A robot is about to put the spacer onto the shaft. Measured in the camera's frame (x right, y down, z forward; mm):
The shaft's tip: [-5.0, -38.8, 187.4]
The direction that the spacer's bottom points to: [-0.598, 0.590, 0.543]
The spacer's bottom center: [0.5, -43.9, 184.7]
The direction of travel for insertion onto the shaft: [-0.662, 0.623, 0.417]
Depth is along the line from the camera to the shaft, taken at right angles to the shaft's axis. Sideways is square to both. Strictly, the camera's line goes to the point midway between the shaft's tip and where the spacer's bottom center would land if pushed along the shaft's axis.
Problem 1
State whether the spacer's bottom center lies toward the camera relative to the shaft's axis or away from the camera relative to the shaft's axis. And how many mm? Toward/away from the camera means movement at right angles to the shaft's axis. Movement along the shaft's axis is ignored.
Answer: away, 1 mm

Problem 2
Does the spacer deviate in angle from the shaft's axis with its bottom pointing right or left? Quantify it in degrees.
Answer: right, 3°

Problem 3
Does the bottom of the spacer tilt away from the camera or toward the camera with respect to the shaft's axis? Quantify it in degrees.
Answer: away, 8°
